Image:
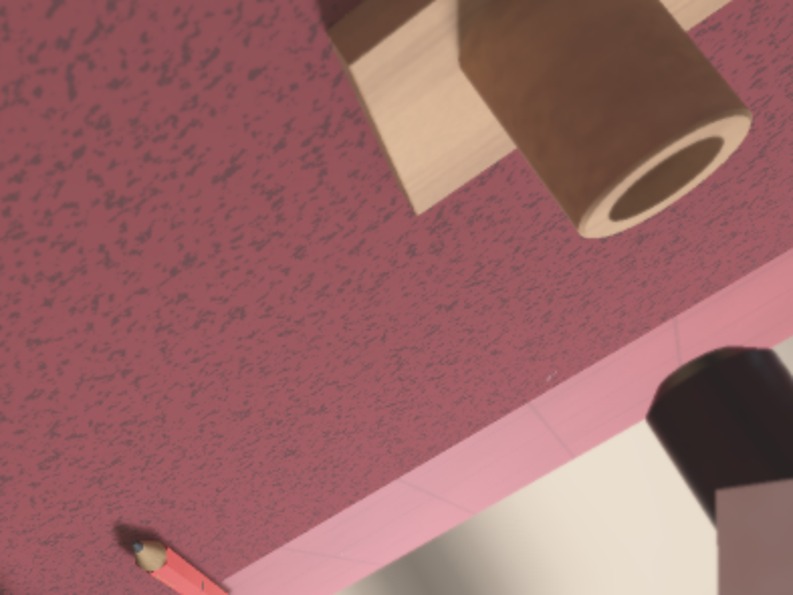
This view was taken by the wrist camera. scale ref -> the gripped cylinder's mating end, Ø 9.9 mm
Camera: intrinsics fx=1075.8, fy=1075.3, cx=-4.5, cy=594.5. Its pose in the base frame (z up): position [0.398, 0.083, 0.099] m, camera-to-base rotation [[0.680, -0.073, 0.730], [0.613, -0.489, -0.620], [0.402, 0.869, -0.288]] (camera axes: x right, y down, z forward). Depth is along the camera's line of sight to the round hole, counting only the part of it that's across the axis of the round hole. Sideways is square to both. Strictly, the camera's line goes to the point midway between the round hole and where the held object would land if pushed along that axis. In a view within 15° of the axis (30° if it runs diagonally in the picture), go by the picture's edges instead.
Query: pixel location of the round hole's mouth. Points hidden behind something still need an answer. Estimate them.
[664, 180]
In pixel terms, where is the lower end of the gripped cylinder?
[697, 372]
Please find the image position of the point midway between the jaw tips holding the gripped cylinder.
[778, 593]
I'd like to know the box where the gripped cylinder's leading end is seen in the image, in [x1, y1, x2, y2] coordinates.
[656, 345, 739, 396]
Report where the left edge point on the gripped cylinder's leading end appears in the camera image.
[657, 394]
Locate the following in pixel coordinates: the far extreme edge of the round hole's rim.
[673, 194]
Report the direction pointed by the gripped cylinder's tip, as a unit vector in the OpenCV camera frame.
[-0.27, -0.87, 0.40]
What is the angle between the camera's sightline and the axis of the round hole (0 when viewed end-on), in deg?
73°
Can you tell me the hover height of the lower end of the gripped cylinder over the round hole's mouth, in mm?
18 mm
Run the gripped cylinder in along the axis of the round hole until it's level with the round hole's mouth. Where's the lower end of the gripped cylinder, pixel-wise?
[576, 205]
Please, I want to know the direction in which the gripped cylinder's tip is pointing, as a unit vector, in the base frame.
[0.17, 0.01, -0.98]
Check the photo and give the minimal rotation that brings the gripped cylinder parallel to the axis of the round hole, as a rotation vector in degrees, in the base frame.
[0, 10, 0]
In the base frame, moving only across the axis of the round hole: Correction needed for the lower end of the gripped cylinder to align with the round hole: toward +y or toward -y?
+y
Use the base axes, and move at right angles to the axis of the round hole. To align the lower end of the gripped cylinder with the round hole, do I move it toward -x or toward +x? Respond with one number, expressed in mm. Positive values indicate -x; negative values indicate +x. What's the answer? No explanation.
-9
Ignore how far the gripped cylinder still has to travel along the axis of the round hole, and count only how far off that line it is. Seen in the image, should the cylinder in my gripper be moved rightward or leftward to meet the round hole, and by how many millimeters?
Rightward, 6 mm
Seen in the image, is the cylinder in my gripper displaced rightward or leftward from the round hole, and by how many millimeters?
Leftward, 6 mm
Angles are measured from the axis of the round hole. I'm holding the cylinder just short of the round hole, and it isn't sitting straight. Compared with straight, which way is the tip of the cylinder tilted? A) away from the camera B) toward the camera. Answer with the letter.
A
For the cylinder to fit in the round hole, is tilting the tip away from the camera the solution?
No
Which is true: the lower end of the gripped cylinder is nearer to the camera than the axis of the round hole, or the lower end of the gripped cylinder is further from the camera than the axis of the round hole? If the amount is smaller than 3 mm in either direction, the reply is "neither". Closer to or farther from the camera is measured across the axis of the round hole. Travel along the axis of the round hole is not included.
Nearer
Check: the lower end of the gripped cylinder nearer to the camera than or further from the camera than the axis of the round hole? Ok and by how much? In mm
Nearer, 9 mm
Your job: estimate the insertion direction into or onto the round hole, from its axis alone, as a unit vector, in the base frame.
[0.00, 0.00, -1.00]
